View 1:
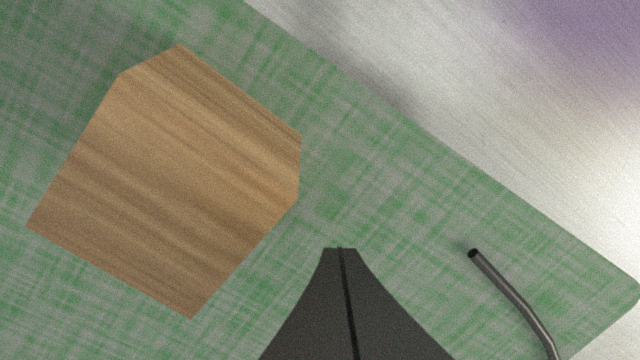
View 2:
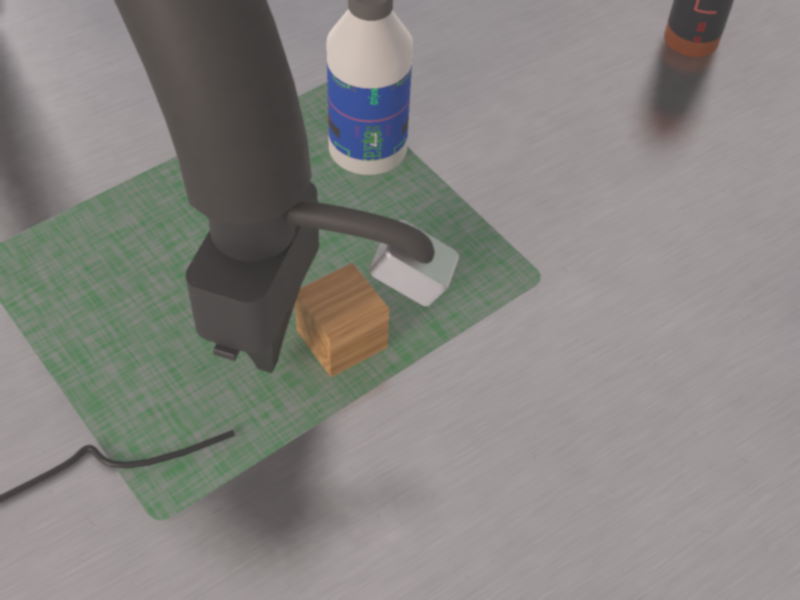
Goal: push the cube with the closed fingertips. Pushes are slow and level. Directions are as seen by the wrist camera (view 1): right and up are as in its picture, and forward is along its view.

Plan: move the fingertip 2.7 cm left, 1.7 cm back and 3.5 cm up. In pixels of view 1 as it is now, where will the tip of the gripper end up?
(247, 146)

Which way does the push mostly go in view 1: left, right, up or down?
up

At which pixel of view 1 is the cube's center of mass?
(185, 173)

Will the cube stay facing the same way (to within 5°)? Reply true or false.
false
